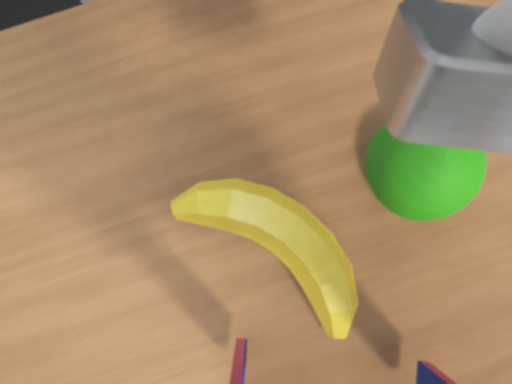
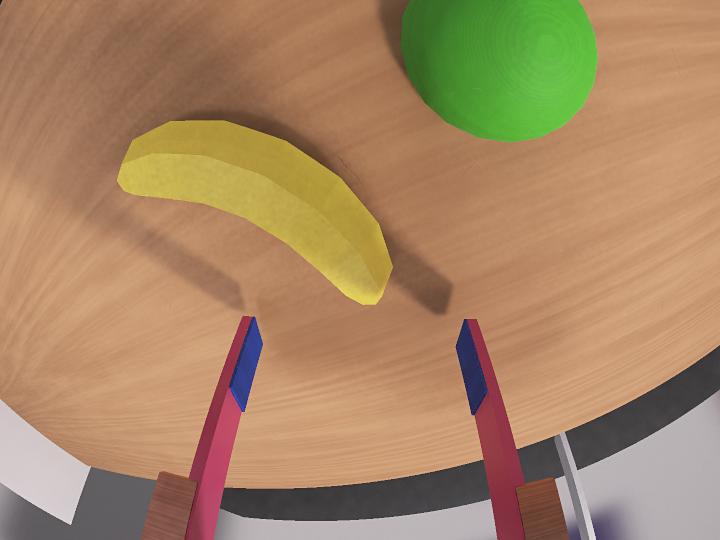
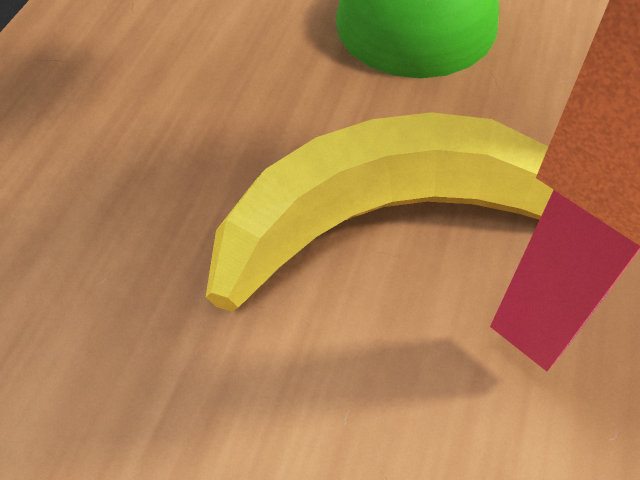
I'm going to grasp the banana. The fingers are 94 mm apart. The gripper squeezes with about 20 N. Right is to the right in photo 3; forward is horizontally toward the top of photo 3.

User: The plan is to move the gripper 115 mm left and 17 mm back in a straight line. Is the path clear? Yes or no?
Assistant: No
